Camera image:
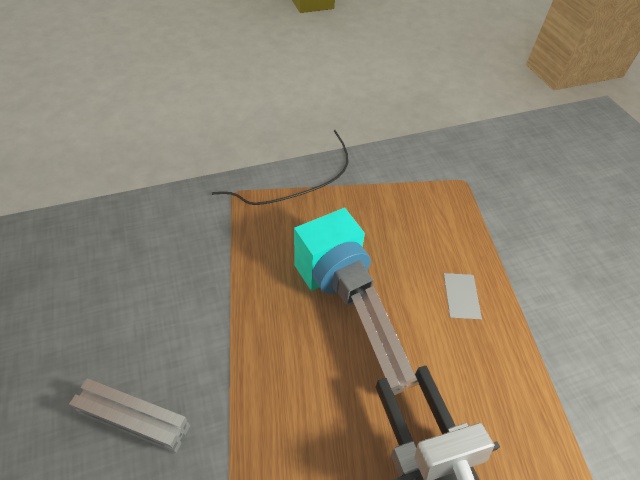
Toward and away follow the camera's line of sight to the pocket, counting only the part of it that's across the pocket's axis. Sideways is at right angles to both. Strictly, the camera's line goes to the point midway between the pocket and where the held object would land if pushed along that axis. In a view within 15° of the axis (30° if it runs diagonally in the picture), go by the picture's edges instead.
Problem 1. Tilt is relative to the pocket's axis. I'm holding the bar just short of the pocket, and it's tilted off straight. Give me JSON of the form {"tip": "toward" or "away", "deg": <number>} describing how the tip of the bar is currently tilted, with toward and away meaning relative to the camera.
{"tip": "away", "deg": 5}
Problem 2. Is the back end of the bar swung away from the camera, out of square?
No
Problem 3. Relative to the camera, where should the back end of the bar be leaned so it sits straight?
Away from the camera
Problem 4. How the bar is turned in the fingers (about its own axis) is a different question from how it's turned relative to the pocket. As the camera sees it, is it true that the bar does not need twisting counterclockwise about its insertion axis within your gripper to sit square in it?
Yes
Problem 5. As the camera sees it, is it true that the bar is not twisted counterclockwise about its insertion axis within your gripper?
No
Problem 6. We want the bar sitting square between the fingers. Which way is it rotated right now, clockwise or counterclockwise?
Right now it's rotated counterclockwise, by 21°.
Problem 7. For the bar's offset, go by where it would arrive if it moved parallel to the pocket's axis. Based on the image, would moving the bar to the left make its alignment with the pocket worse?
No
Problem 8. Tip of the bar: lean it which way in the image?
Left
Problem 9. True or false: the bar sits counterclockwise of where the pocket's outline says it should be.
True.
